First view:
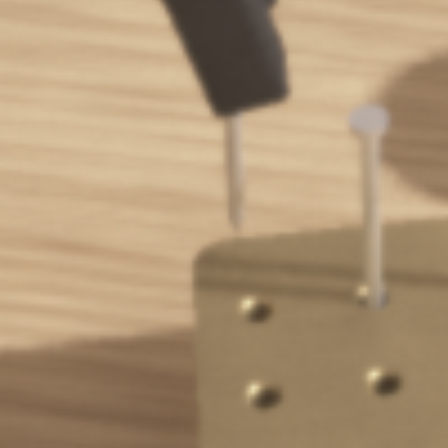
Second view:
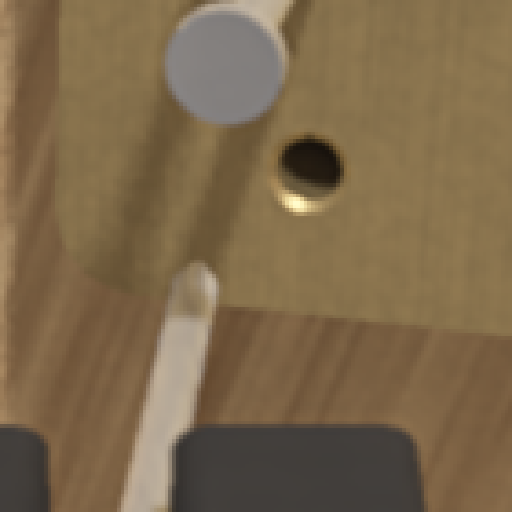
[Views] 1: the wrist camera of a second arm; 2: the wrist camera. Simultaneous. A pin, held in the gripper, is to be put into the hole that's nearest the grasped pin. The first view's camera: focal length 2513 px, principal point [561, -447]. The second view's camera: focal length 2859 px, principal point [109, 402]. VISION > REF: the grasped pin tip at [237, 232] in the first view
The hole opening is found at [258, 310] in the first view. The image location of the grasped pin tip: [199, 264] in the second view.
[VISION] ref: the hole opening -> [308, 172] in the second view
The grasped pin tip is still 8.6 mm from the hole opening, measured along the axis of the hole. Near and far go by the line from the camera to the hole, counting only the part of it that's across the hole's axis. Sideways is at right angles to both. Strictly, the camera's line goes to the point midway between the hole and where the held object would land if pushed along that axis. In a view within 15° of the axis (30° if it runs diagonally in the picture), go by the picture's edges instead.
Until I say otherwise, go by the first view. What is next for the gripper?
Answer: Tilt the pin's back end 6° to the far side, pivoting on its tip. Move the pin 1.9 mm right and 3.6 mm to the near side. Then guide it straight in.
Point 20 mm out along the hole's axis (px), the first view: [250, 175]
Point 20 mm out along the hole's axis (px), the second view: [236, 329]
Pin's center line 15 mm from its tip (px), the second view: [172, 393]
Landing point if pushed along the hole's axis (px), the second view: [232, 200]
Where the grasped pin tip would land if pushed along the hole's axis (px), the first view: [240, 289]
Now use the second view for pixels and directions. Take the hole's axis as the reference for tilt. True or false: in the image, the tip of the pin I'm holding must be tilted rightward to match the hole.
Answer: True
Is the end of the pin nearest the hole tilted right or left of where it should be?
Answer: left
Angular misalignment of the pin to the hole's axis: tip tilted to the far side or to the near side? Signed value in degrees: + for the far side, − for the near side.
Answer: 3
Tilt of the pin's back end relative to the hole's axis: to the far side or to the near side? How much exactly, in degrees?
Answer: Near side, 3°
